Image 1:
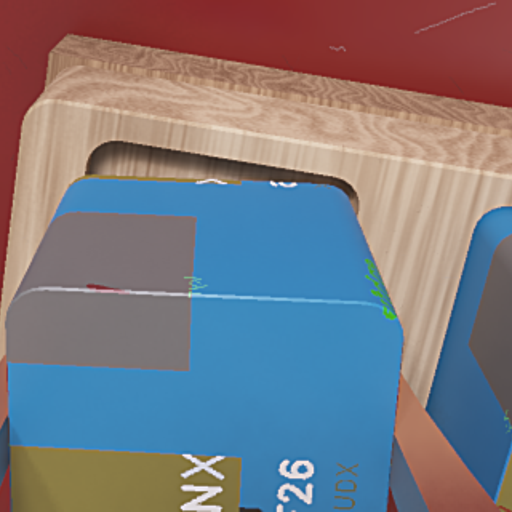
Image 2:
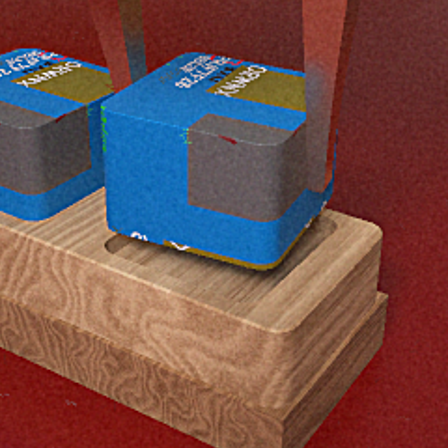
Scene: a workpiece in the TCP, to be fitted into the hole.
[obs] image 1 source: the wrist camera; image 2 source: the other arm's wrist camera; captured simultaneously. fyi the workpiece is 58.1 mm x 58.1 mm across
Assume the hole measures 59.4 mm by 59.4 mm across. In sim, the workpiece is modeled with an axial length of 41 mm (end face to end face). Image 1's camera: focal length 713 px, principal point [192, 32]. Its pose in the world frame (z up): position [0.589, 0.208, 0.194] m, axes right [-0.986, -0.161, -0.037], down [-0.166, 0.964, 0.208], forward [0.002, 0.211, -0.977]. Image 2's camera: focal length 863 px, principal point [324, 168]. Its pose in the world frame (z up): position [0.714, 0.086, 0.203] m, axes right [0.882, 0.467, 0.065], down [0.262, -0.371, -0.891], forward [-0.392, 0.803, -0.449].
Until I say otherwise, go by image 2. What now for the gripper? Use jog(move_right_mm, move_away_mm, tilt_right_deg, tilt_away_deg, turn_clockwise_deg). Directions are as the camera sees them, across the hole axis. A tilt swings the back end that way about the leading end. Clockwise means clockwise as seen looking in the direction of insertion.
jog(0.0, 0.2, 0, 0, 8)

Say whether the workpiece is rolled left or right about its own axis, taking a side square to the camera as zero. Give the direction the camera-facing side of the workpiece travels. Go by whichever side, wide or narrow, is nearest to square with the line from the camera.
Left
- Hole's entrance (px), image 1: [204, 282]
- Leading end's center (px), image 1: [203, 309]
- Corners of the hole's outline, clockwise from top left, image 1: [90, 135], [365, 181], [310, 419], [56, 376]
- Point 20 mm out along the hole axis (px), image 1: [202, 339]
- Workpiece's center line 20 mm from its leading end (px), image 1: [201, 374]
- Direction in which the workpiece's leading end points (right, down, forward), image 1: [0.04, -0.21, 0.98]
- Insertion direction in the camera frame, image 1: [0.04, -0.21, 0.98]
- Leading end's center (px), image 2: [225, 208]
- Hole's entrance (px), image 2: [225, 234]
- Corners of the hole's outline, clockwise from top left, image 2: [95, 247], [203, 177], [343, 222], [253, 307]
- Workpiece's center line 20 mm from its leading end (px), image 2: [226, 153]
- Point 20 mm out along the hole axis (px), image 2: [225, 181]
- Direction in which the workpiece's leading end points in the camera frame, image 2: [-0.06, 0.89, 0.45]
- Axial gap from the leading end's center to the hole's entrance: 10 mm
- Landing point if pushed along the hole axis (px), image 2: [224, 234]
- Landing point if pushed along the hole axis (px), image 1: [204, 282]

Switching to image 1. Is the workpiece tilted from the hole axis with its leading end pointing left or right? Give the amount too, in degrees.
0°

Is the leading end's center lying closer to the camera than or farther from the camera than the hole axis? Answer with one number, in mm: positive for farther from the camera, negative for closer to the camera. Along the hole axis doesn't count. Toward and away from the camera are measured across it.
0
